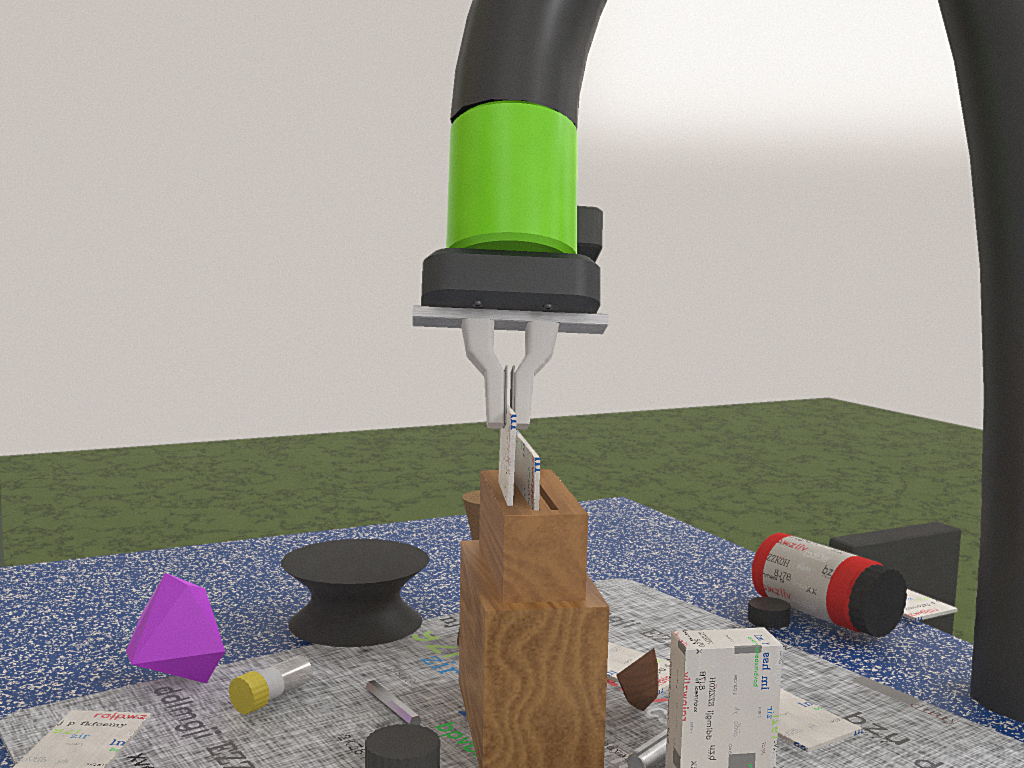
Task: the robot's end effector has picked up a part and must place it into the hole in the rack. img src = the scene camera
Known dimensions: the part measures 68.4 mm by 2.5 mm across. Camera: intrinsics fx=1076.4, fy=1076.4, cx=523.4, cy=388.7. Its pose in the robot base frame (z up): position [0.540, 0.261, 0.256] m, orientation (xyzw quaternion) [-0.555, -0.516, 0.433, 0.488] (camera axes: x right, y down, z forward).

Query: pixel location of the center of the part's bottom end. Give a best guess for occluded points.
(505, 493)

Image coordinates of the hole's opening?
(542, 492)

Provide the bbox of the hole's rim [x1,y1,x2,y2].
[527, 476, 558, 510]

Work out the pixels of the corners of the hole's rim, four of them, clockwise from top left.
(527, 476), (534, 476), (558, 510), (551, 510)

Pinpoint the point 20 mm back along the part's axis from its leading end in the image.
(506, 452)

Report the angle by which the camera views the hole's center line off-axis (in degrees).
76.0

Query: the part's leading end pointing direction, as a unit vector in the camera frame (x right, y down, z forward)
[-0.04, 1.00, 0.07]

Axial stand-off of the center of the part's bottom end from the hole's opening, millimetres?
2.9 mm

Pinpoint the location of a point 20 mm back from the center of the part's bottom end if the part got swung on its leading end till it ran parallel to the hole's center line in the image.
(505, 453)

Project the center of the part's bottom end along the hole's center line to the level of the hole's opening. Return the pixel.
(505, 499)

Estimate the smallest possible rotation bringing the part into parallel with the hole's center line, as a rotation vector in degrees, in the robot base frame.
[2, 5, 0]

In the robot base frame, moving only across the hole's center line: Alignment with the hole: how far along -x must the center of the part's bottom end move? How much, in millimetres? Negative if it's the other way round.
14.2

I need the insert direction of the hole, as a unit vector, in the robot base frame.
[0.00, 0.00, -1.00]

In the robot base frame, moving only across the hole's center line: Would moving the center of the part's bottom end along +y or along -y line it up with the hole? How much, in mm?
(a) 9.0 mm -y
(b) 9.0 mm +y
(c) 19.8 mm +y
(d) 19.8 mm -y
c

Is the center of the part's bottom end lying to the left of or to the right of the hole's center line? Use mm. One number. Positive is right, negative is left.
-18.3

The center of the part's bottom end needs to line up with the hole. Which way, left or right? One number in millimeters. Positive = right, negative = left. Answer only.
18.3

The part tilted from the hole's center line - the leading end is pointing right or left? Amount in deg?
1.2° left

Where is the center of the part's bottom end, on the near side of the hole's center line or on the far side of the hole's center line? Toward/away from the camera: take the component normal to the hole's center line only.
Near side

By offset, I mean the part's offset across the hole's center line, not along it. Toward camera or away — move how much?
16.1 mm away from the camera.

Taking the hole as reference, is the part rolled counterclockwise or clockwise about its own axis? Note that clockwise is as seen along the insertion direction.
Clockwise

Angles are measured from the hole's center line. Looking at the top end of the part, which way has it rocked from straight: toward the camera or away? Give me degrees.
Away from the camera, 4.7°

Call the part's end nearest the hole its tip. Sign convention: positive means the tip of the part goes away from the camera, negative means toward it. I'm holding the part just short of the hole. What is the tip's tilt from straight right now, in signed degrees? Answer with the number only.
-4.7
